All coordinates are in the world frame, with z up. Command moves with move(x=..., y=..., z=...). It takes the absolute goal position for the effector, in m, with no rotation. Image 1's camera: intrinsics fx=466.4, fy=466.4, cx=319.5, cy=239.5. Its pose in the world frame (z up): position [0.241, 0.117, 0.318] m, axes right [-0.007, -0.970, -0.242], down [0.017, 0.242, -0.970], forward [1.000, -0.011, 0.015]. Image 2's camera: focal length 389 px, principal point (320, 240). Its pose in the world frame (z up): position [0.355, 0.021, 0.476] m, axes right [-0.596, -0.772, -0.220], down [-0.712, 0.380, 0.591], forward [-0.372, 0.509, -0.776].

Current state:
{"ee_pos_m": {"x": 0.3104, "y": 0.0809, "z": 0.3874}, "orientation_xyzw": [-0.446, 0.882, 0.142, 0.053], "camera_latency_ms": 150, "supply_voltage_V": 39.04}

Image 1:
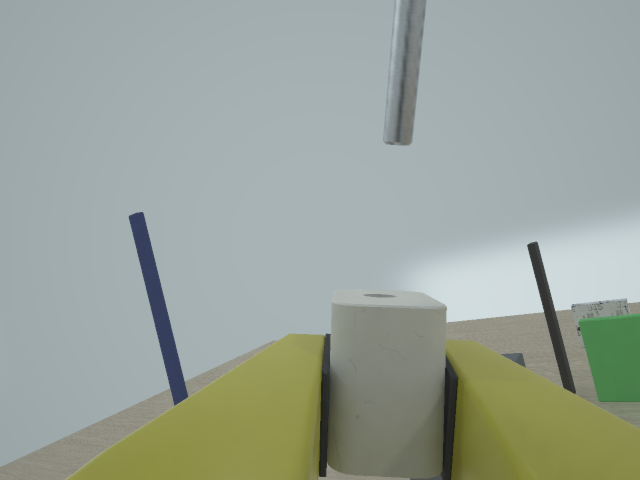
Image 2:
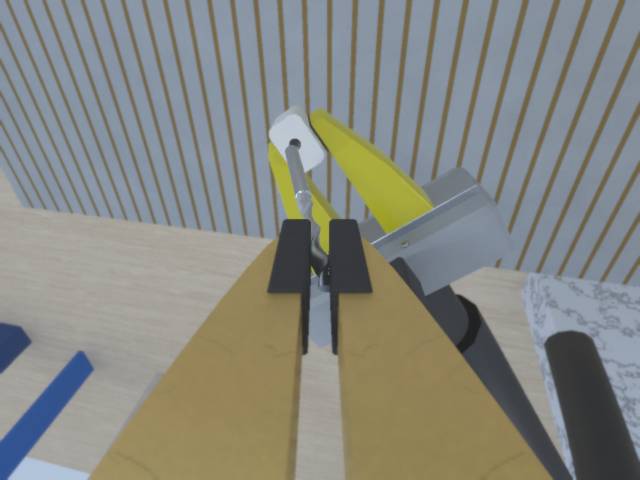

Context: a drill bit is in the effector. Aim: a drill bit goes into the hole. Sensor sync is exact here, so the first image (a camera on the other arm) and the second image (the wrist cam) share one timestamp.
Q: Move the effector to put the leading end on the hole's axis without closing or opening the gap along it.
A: move(x=0.3070, y=0.0837, z=0.3882)
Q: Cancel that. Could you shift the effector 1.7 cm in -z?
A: move(x=0.3104, y=0.0809, z=0.3704)
